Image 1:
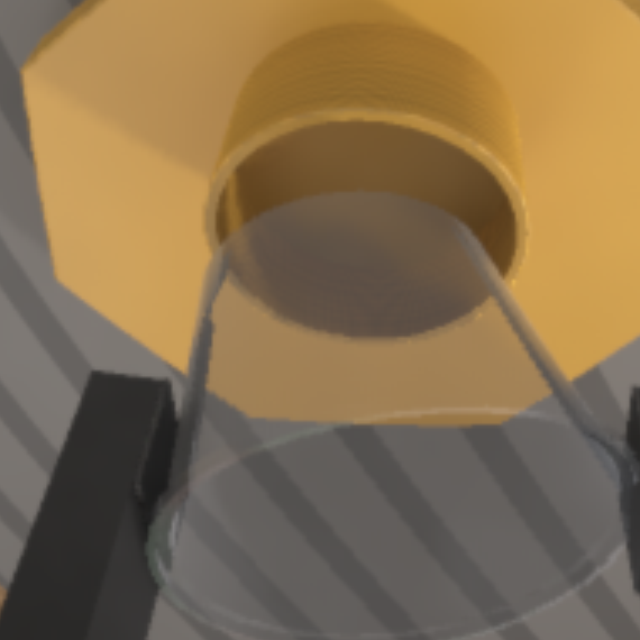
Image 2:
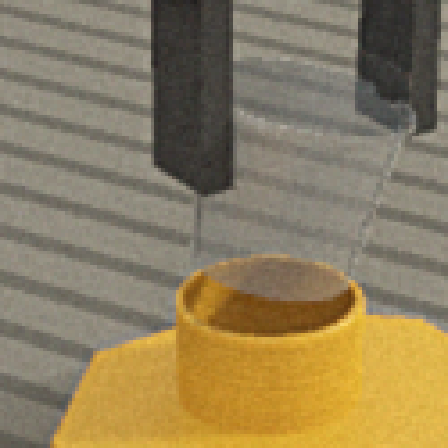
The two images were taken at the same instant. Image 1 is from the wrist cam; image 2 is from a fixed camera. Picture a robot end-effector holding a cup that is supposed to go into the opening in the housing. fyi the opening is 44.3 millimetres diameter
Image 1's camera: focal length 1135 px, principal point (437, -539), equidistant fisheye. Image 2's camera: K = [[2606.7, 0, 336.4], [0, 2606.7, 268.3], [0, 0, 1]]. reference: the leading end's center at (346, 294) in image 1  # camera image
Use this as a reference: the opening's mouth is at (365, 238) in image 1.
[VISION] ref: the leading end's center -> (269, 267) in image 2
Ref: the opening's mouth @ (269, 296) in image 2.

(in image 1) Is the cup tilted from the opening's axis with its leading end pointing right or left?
Left
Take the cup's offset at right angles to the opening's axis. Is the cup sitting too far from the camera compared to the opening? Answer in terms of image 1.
Yes
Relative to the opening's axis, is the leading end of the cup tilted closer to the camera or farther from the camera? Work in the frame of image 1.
Closer
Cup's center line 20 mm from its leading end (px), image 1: (367, 393)
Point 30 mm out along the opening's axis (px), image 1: (352, 375)
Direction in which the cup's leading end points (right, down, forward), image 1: [-0.20, -0.04, 0.98]
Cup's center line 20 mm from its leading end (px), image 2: (284, 194)
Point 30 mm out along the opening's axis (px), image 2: (269, 189)
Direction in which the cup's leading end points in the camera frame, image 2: [-0.20, 0.91, 0.36]
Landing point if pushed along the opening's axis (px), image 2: (269, 303)
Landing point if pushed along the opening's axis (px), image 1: (351, 252)
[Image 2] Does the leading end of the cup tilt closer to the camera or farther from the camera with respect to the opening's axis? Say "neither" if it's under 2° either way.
Closer
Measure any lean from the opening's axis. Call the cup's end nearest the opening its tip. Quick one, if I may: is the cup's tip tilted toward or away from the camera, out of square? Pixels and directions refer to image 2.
Toward
